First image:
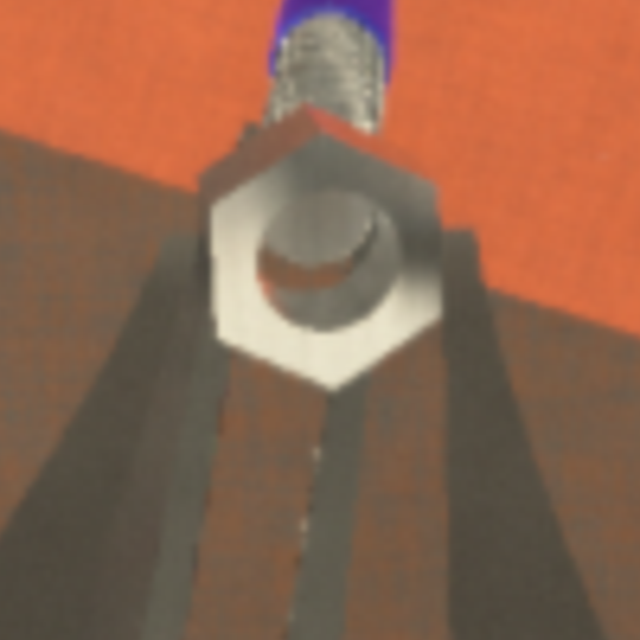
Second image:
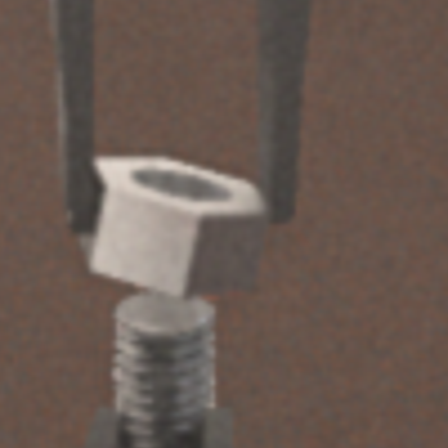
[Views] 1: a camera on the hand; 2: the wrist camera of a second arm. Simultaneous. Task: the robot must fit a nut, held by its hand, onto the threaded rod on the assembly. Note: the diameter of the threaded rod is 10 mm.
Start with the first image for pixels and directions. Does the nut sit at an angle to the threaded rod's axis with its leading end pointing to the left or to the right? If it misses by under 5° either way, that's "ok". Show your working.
Leading end at (308, 224)
10 mm back along its center line: (332, 268)
If it were straight, that would be at (301, 274)
The difference has a component of 29.6 px to the right
At about 14.58 px/mm, that's 29.6 / 14.58 = 2.0 mm
Its back end leans asin(2.0 / 10) = 12° that way, so its leading end points to the left
So: left
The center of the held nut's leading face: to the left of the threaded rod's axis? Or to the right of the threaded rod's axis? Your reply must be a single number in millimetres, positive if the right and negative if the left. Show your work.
Leading end at (308, 224), threaded rod at (311, 204)
Gap along the axis ≈ 4.3 mm
Pushed straight on, it lands at (311, 204)
Its miss has a component of 0.1 px to the right
Scale that way ≈ 13.41 px/mm
Offset = 0.1 / 13.41 = 0.0 mm
So: 0.0
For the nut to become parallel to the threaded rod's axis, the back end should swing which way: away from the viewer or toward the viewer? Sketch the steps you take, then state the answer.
Leading end at (308, 224)
10 mm back along its center line: (332, 268)
If it were straight, that would be at (301, 274)
The difference has a component of 8.9 px toward the viewer
At about 13.89 px/mm, that's 8.9 / 13.89 = 0.6 mm
Its back end leans asin(0.6 / 10) = 3° that way, so its leading end points away from the viewer
So: away
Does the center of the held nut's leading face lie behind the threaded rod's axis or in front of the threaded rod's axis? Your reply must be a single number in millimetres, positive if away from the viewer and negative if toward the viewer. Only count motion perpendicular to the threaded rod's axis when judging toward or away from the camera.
0.0
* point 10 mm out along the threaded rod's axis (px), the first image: (304, 251)
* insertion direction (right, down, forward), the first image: [0.02, -0.17, 0.99]
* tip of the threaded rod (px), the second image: (164, 309)
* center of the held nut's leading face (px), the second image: (164, 267)
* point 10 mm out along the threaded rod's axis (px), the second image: (163, 212)
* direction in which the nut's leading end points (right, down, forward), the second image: [-0.20, 0.96, 0.19]
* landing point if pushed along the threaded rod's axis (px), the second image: (164, 309)
